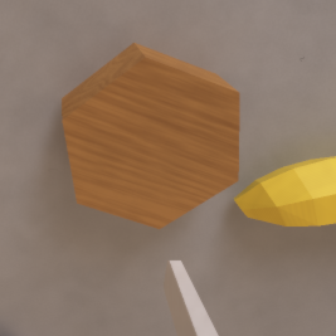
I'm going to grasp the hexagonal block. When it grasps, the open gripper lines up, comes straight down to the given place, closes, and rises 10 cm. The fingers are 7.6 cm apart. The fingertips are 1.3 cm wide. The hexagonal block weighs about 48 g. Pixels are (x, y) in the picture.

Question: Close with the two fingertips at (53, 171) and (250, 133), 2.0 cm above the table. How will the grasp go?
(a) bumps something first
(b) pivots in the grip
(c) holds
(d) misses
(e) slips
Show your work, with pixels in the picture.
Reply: Way in: clear.
The fingers overlap it by 0.3 cm from their tips.
Width at the pads: 6.3 cm
Once gripped, the pads press on it head-on.
Weight: about 48 g
Center of mass: (147, 138), 0.2 cm horizontally from the middle of where it's gripped
The pads can hold that.
Answer: c
